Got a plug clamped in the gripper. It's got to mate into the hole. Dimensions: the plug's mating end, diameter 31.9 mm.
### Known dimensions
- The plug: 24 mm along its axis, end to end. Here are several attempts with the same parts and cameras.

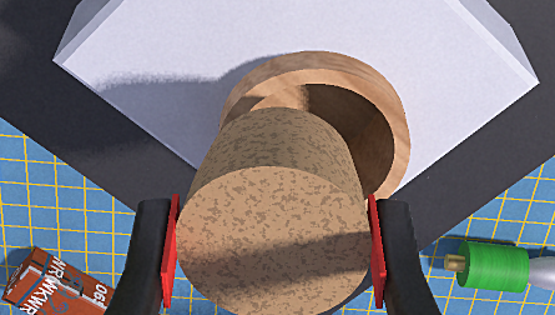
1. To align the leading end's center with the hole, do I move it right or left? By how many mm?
6.8 mm right

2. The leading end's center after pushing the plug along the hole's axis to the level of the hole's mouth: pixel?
[279, 154]

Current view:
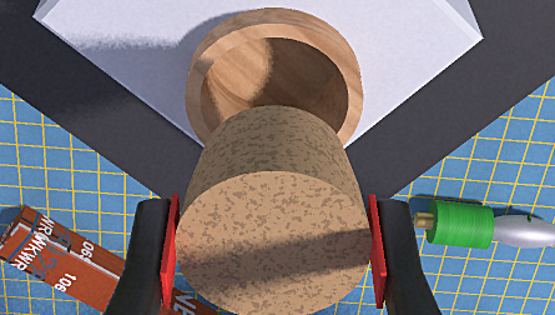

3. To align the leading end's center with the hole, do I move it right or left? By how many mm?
0.0 mm

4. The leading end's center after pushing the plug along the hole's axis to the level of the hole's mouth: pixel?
[274, 103]

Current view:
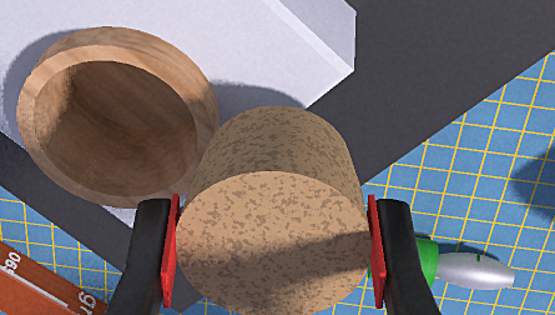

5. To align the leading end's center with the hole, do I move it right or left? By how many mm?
31.9 mm left

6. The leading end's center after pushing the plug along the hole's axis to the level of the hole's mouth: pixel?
[278, 163]

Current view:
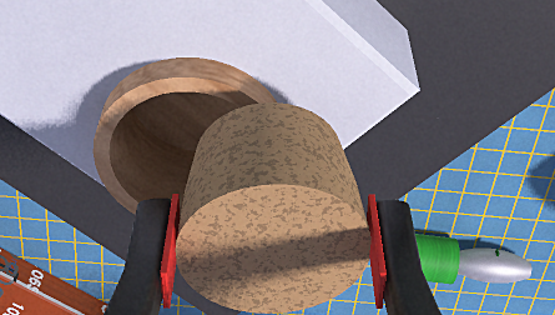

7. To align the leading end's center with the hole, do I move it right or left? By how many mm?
15.1 mm left

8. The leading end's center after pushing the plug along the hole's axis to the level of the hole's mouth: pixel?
[269, 147]

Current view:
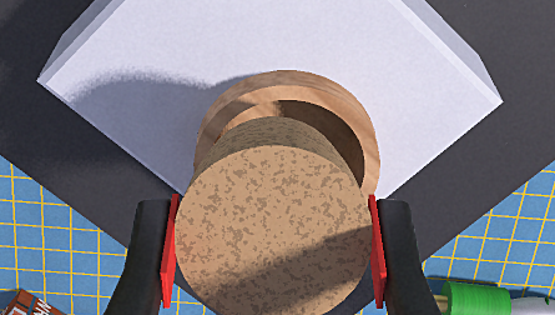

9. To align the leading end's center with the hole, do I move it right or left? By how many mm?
2.9 mm right

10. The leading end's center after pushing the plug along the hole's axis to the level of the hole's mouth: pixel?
[273, 160]

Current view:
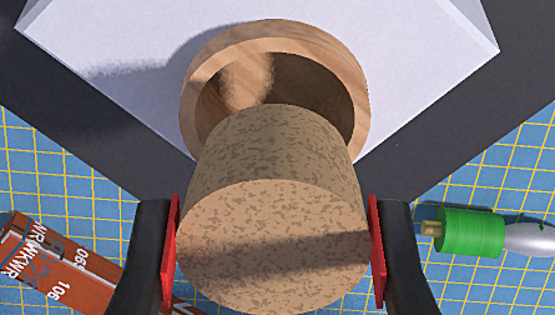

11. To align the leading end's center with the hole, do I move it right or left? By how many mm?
0.2 mm left

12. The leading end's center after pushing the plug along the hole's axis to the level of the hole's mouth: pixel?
[275, 132]

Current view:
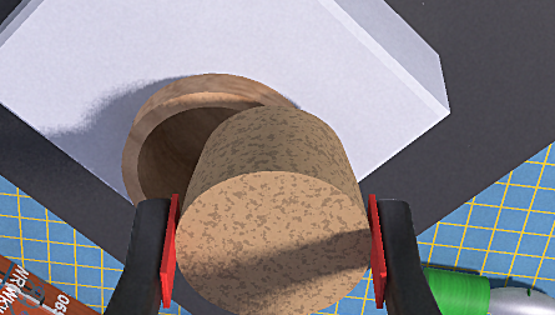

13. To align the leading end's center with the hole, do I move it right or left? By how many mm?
10.5 mm left

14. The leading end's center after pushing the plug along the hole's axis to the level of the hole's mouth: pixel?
[274, 162]

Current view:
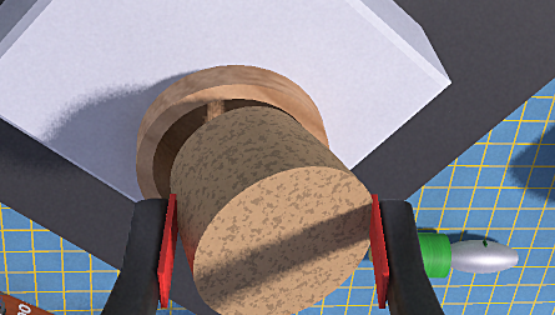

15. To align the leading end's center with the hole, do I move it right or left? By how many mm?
1.2 mm left

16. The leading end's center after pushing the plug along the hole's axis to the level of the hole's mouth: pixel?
[239, 157]
